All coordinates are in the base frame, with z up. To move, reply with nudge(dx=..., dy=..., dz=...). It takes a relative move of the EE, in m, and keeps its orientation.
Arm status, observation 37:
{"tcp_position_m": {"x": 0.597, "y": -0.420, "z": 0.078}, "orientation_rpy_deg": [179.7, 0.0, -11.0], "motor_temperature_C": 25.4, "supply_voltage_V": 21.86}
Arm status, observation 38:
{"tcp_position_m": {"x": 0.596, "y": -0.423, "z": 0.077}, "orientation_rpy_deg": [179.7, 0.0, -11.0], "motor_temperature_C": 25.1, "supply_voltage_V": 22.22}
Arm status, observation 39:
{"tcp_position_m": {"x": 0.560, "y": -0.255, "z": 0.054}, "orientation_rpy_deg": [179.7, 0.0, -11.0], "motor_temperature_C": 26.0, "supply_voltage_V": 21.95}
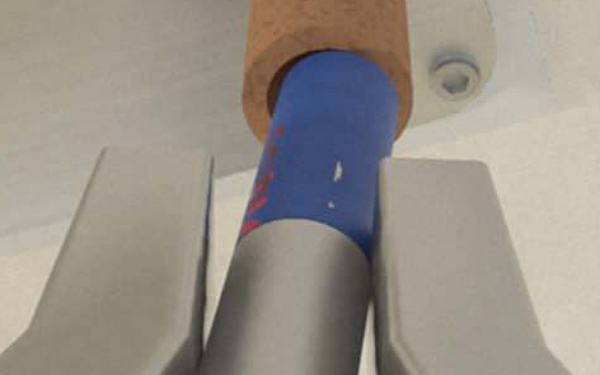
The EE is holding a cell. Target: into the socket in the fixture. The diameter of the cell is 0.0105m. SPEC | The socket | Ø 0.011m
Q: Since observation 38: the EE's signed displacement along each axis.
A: {"x": -0.036, "y": 0.168, "z": -0.023}
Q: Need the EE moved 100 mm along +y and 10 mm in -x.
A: nudge(dx=-0.010, dy=0.100, dz=0.000)
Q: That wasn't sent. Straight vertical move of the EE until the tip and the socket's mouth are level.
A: nudge(dx=0.000, dy=0.000, dz=-0.002)
